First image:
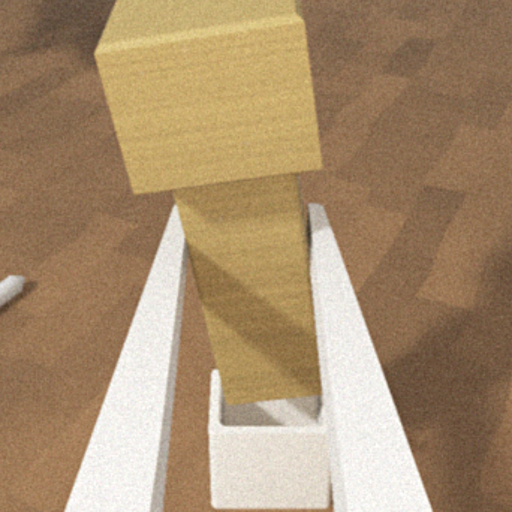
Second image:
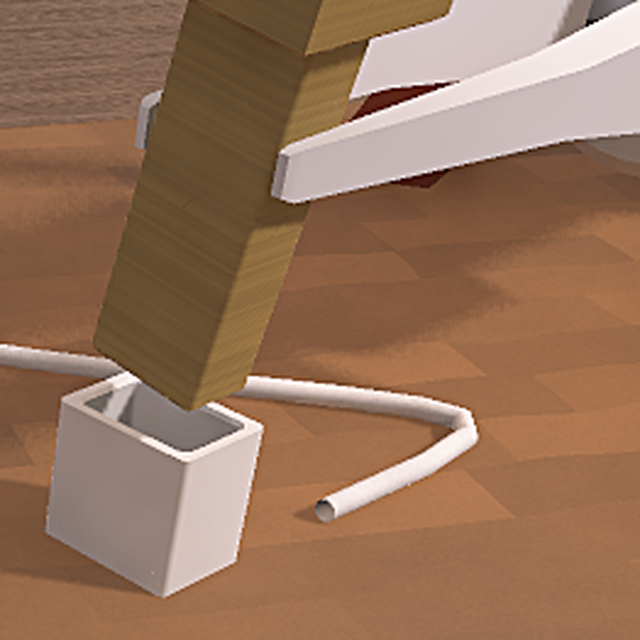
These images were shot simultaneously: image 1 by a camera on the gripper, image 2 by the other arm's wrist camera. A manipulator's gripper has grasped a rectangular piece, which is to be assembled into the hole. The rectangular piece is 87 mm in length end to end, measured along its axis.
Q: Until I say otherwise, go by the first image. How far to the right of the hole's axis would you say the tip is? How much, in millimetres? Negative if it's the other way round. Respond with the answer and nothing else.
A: 1.0
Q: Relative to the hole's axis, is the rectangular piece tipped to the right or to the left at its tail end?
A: Left
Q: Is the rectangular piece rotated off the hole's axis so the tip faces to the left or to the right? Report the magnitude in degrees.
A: Right, 9°
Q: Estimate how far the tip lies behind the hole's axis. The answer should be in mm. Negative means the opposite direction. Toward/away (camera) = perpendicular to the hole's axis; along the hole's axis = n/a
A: -0.6
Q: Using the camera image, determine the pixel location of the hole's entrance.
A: (271, 400)
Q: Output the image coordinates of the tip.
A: (276, 379)
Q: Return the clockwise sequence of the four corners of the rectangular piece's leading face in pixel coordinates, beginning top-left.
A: (231, 365), (320, 354), (324, 394), (230, 405)
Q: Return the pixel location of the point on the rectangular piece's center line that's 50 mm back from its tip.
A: (239, 189)
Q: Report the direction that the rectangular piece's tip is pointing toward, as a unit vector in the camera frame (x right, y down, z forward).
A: [0.16, 0.82, 0.54]
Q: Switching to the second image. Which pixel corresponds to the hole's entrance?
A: (161, 412)
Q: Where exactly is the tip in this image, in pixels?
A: (165, 370)
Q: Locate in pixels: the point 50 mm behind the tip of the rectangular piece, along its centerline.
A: (261, 70)
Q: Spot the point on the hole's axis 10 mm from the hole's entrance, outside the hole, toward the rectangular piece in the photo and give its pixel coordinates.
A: (170, 356)
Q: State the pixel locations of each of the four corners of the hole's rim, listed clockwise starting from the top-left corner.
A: (79, 400), (139, 376), (244, 425), (184, 452)
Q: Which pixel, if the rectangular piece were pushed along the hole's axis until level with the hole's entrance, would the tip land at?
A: (159, 409)
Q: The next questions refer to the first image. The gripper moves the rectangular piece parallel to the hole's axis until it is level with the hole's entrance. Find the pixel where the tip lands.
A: (275, 402)
